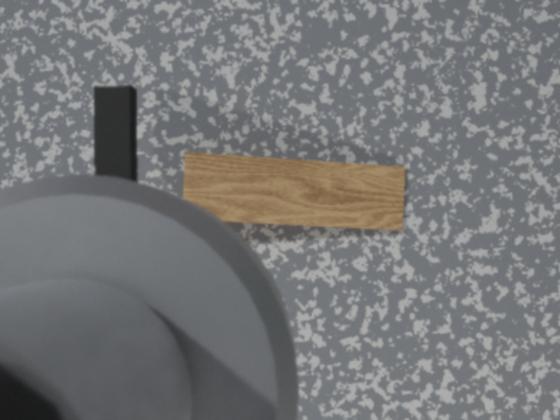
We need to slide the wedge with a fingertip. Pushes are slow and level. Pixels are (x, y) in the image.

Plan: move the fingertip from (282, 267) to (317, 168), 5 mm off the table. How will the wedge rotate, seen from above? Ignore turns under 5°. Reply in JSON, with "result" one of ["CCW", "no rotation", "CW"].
{"result": "CCW"}
